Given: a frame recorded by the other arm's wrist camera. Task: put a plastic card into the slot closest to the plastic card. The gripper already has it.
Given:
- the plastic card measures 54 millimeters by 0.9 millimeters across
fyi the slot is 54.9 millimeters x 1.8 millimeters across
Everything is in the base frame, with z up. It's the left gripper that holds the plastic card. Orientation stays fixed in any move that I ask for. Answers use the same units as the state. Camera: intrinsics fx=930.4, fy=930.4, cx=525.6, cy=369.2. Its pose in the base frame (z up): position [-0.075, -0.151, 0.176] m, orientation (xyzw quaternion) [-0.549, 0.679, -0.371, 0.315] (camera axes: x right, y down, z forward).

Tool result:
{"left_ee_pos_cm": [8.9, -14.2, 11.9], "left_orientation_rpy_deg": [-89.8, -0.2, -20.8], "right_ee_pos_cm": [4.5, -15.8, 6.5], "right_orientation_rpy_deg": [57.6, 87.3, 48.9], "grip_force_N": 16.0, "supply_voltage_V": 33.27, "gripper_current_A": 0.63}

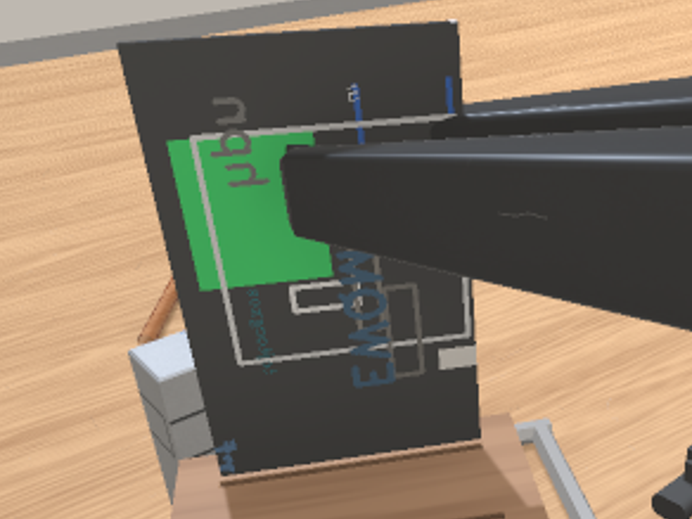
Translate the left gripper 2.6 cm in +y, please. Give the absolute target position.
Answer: [8.9, -11.6, 11.9]
